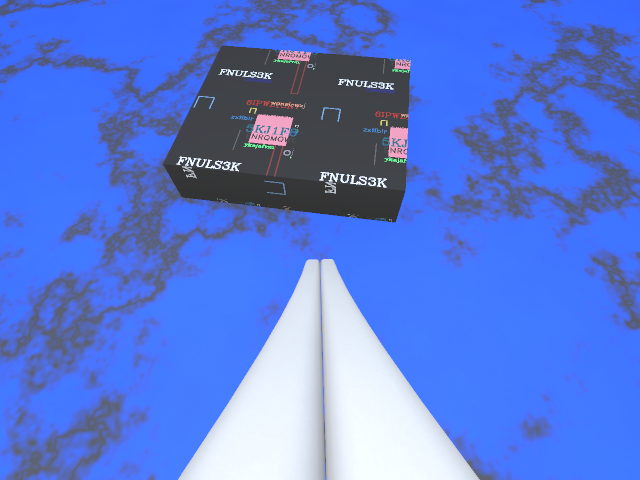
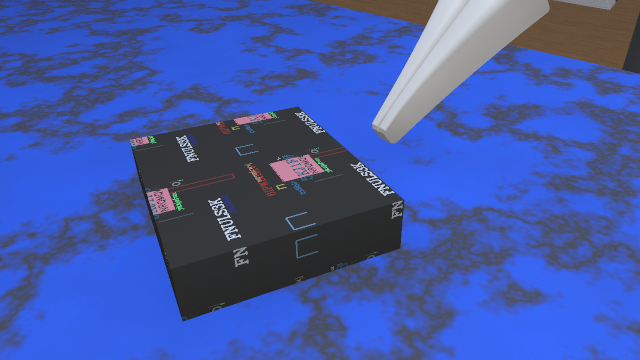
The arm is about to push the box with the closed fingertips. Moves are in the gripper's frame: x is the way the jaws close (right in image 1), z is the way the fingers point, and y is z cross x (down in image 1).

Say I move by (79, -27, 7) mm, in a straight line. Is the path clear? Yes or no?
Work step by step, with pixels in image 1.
Path of the gripper's tip: (320, 274) to (505, 204)
Height above the table: 12 mm to 28 mm
Nothing is in the way.
Answer: Yes
